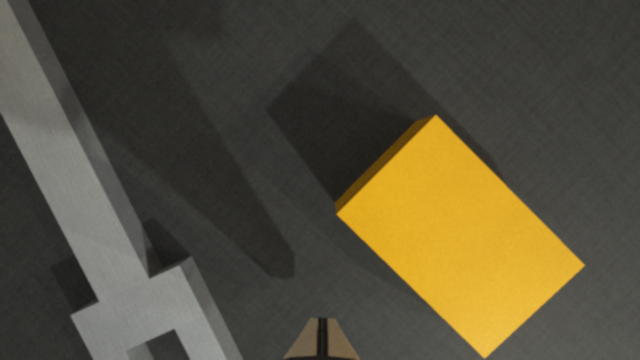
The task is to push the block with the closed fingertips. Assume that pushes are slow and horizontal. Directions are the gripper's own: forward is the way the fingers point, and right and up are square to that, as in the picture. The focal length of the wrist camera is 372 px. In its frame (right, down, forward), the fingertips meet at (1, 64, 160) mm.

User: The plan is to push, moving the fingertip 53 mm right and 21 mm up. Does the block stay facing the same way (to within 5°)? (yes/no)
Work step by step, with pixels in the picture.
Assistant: The push goes from (322, 330) to (447, 284).
In the picture, it goes mostly right.
The center of mass is at (447, 231).
The push's line passes below the center of mass.
Pushing right, below the center of mass, turns it counterclockwise.
Answer: no

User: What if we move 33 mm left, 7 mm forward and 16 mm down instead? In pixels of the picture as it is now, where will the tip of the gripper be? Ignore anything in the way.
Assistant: (249, 356)

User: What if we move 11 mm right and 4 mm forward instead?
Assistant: (348, 326)

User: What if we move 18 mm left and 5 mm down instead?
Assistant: (281, 341)

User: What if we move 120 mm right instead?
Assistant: (604, 337)
